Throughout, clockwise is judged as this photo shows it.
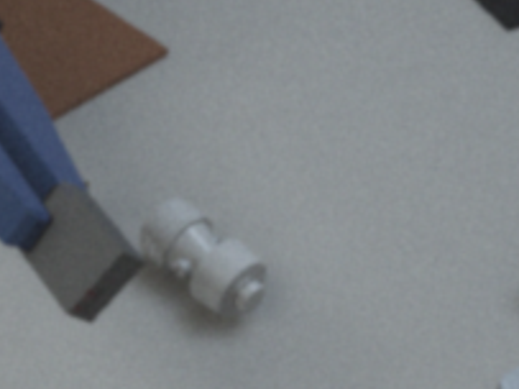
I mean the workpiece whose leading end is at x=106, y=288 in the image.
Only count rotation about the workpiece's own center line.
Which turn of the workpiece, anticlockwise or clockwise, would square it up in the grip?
anticlockwise
